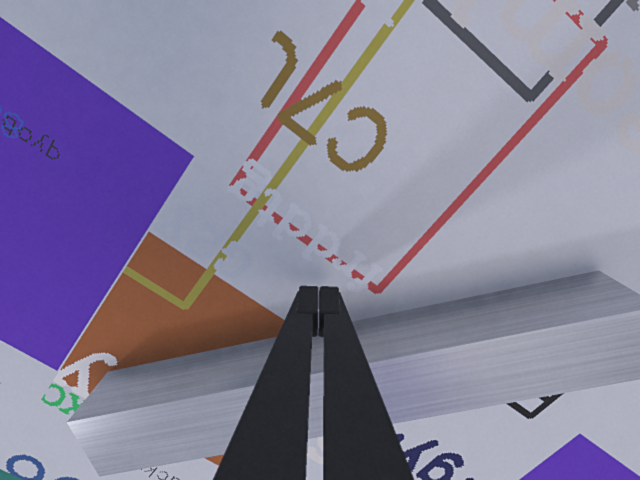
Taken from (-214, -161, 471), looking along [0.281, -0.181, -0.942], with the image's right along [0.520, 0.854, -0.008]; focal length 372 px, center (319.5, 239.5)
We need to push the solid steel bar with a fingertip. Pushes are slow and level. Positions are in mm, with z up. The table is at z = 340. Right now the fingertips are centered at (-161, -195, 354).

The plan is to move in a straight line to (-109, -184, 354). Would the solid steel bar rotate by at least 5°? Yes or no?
Yes
